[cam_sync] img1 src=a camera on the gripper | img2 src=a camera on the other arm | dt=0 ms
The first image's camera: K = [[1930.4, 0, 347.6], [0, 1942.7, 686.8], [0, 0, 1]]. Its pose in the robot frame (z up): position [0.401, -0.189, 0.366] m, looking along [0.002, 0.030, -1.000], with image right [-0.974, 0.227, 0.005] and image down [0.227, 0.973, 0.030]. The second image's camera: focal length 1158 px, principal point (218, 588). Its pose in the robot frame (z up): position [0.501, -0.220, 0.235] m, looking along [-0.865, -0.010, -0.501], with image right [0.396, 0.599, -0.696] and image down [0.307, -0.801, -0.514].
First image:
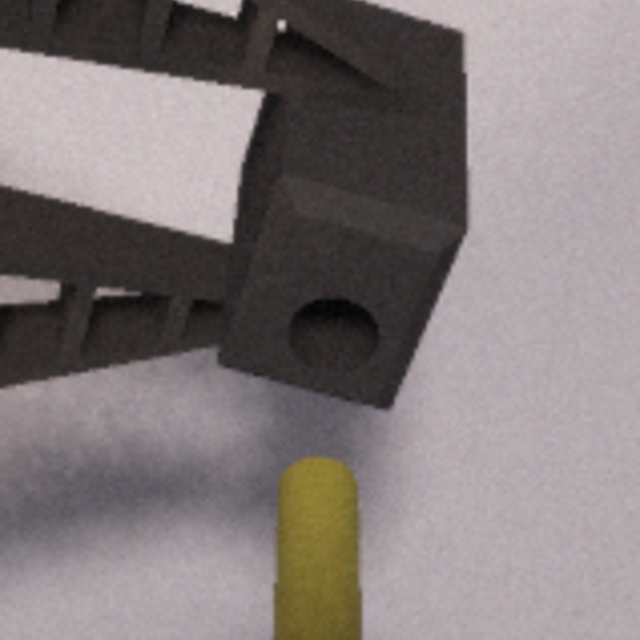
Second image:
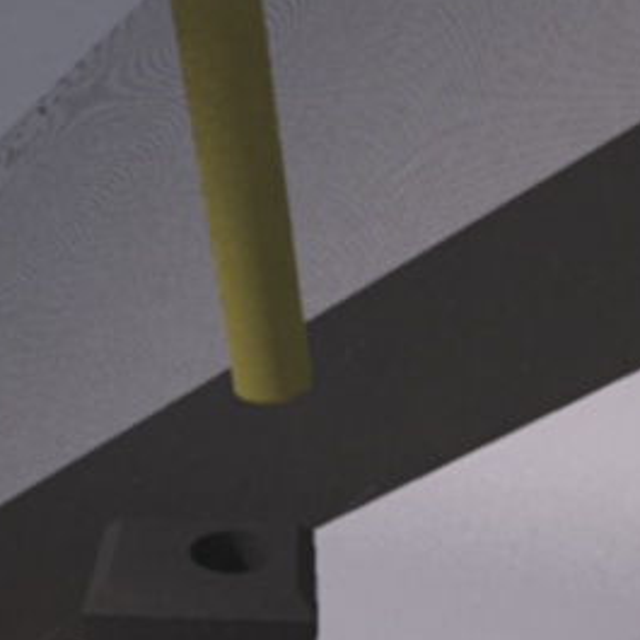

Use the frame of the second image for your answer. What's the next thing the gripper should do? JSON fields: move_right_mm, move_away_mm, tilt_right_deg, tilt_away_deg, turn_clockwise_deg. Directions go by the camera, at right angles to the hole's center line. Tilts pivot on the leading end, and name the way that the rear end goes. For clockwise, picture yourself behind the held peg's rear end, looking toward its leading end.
{"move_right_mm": -3.8, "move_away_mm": -0.3, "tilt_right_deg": 10, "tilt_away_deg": 1, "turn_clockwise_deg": 0}
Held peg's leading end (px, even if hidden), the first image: (318, 487)
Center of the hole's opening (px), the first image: (333, 335)
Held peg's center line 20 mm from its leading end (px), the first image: (317, 614)
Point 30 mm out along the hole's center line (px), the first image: (321, 547)
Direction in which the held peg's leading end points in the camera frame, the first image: [-0.01, -0.62, 0.79]
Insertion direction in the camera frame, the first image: [0.03, -0.74, 0.67]
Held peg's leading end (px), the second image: (274, 390)
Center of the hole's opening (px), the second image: (232, 551)
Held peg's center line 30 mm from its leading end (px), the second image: (225, 59)
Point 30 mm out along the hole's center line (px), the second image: (236, 268)
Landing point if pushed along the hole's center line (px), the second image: (268, 550)
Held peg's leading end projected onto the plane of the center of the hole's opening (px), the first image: (325, 366)
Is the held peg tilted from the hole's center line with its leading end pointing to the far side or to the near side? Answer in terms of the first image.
Far side
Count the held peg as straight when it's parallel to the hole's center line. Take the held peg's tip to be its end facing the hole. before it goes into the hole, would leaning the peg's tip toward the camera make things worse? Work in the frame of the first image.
no
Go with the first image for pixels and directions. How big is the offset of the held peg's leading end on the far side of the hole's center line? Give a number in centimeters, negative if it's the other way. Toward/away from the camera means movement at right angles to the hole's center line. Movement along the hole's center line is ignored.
0.38
